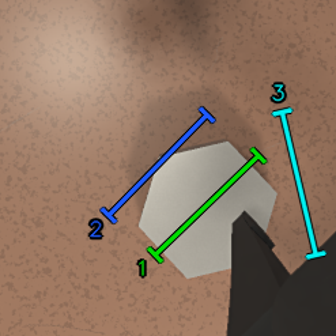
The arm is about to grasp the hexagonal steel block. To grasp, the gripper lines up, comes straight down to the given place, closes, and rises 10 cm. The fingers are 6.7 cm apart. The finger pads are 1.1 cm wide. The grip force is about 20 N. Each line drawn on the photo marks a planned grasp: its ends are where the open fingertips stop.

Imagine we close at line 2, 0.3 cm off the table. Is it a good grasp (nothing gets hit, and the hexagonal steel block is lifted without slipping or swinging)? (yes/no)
no
